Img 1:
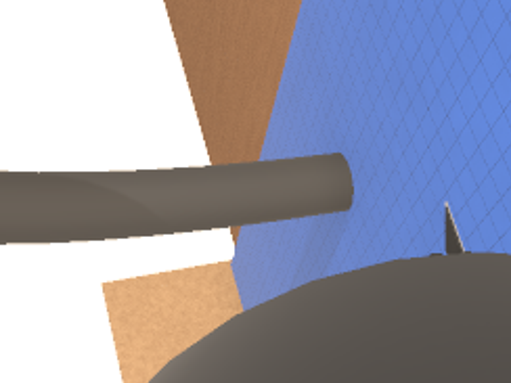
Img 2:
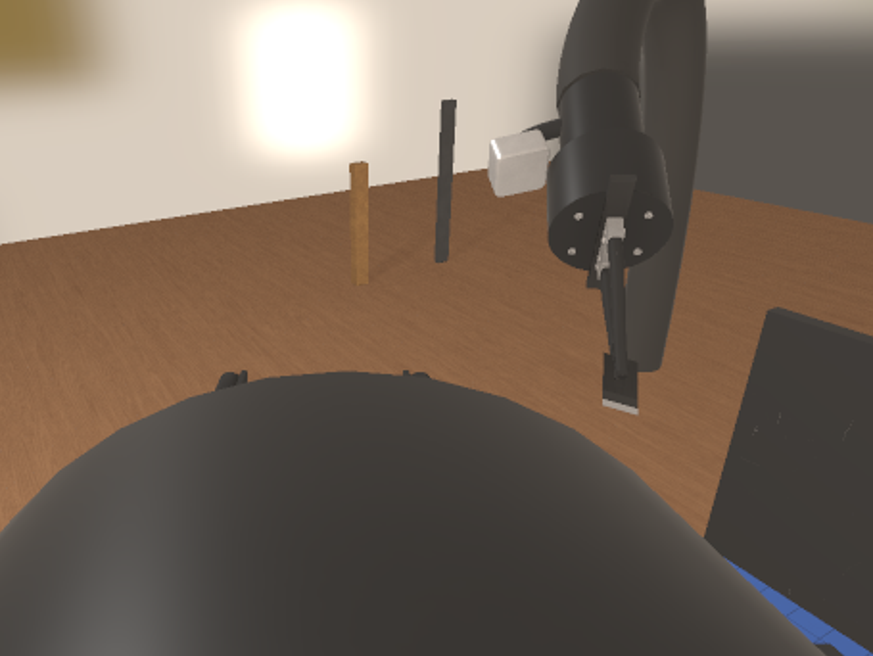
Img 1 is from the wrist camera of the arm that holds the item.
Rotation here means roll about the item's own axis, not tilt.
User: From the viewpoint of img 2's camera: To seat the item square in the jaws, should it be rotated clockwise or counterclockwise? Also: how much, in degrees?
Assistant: 19 degrees counterclockwise
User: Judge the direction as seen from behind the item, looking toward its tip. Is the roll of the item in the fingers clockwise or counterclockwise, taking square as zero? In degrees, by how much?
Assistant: 19 degrees counterclockwise
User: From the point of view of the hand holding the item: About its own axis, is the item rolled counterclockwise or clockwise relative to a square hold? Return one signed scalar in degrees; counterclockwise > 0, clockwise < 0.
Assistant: 19
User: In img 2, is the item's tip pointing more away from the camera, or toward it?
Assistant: toward
